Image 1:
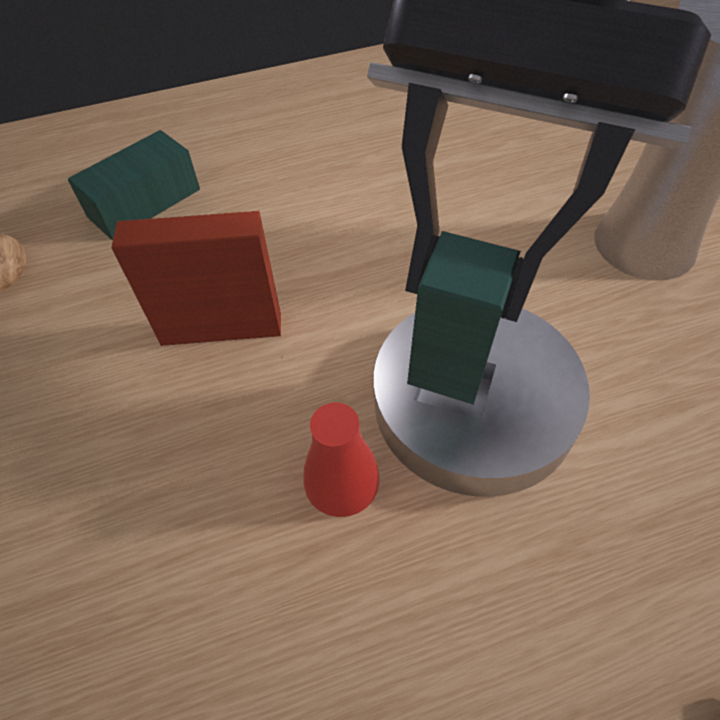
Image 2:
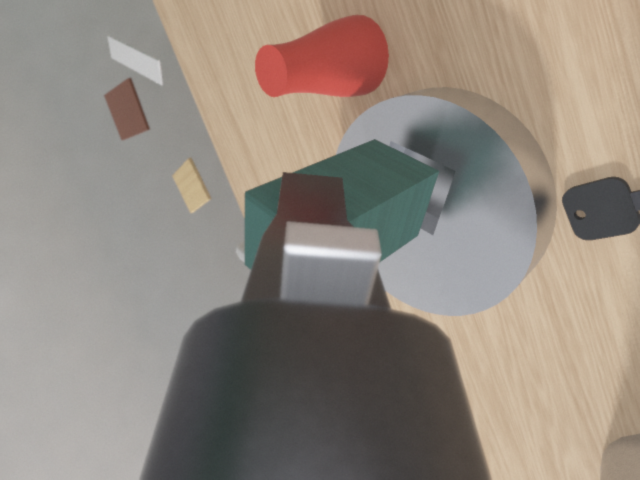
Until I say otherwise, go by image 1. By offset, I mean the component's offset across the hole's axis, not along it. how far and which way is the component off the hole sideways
4 mm left
